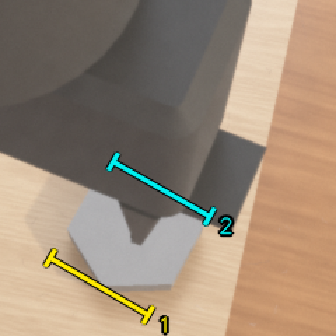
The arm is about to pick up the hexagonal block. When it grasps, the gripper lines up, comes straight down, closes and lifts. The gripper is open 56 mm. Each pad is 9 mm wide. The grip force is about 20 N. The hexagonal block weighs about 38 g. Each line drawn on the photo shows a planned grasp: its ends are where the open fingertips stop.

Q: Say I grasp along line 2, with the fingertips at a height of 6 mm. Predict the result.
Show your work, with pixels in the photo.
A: Open fingertips: (113, 161) and (209, 216)
Way in: clear.
The fingers overlap it by 9 mm from their tips.
They meet a corner or a slope.
That's too steep for friction to hold.
Answer: It slips out as the fingers close.
